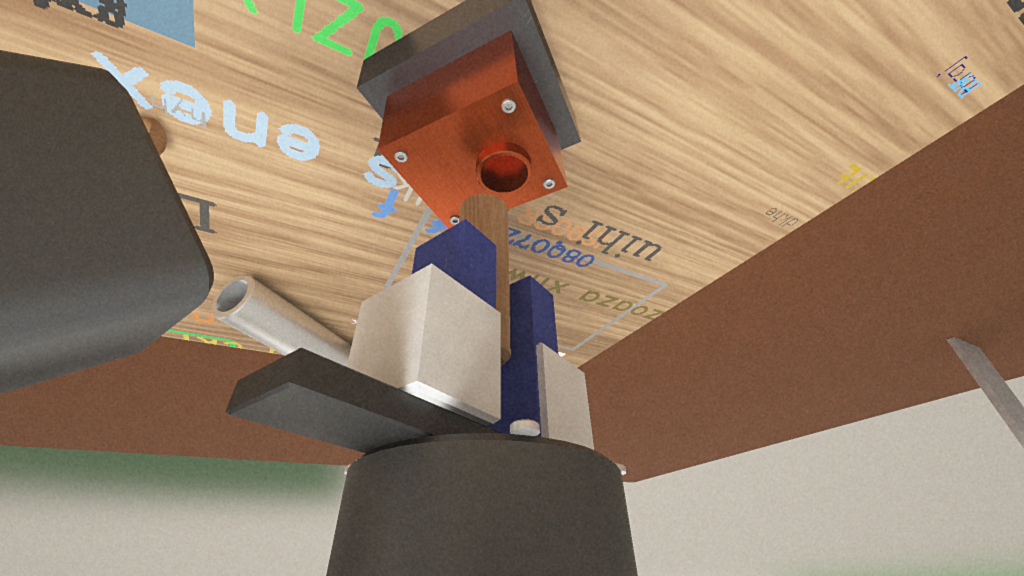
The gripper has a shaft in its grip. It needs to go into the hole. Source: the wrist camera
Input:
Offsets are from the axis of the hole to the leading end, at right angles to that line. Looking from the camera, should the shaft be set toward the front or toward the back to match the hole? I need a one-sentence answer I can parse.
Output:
It should be set toward the front.
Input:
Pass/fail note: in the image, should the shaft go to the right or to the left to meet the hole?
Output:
To the right
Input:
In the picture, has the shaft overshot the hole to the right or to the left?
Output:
It has overshot to the left.
